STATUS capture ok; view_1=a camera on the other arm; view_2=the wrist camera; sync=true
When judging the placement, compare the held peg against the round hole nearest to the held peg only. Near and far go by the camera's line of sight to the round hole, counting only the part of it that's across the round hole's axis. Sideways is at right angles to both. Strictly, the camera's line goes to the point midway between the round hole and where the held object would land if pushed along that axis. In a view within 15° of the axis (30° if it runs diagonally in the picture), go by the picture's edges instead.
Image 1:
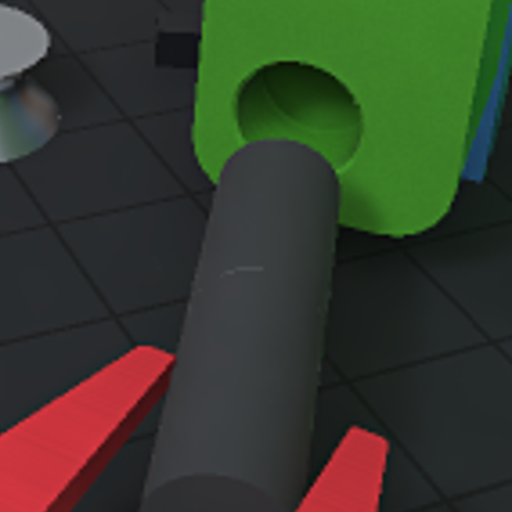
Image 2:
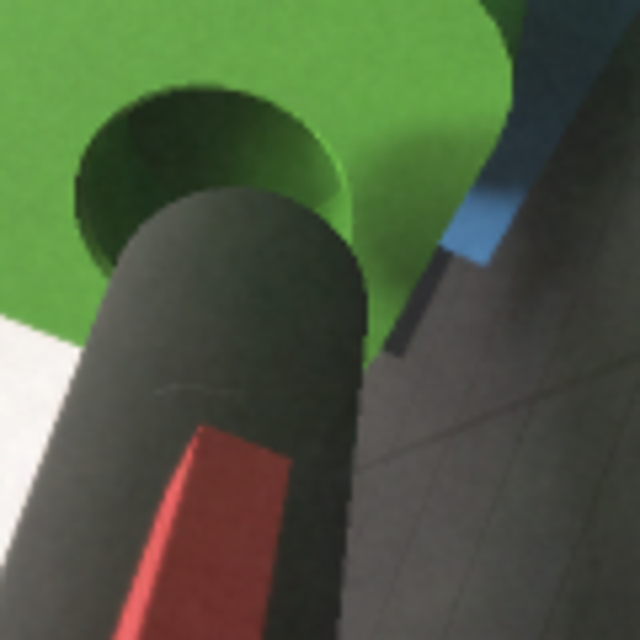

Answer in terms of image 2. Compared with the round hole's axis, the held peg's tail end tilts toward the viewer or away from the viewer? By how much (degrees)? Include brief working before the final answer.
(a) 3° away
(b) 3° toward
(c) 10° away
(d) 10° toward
If it were straight, the held peg would be seen about 33° from end-on
It's seen about 23° from end-on
Its tail end leans 33 - 23 = 10° toward the viewer, so its tip points away from the viewer
Final answer: d
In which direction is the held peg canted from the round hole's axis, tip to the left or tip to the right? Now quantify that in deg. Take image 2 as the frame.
Left, 1°
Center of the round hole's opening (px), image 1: [296, 123]
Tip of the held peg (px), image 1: [279, 190]
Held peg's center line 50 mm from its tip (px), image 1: [242, 391]
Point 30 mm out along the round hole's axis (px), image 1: [246, 217]
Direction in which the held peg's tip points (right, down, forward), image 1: [0.20, -0.51, 0.84]
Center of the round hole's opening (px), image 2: [212, 210]
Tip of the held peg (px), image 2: [238, 309]
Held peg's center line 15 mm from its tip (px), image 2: [217, 392]
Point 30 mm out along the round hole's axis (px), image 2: [138, 416]
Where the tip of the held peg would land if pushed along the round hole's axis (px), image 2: [267, 217]
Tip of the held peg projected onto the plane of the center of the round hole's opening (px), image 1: [301, 146]
